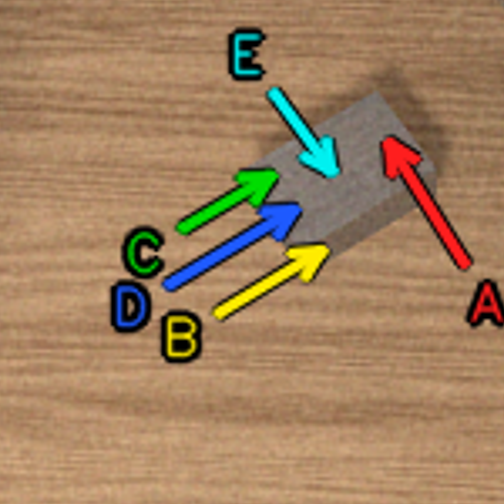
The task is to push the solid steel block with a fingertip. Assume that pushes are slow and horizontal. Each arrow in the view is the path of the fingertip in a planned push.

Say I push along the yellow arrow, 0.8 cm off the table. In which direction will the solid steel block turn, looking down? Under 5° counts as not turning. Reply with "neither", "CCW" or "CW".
CCW
